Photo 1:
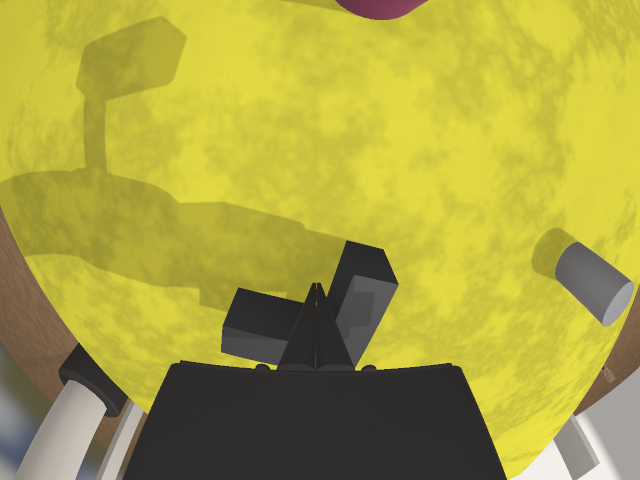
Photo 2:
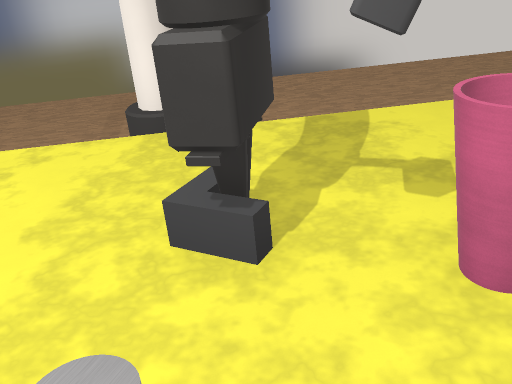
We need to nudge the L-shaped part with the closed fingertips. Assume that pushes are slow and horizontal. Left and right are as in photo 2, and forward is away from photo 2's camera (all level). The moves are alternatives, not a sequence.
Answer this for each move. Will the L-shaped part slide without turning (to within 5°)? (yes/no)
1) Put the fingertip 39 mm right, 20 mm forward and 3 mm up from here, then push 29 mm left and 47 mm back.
no
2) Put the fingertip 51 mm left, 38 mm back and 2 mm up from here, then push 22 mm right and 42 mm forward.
no
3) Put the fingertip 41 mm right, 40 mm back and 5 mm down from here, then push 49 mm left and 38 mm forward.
yes
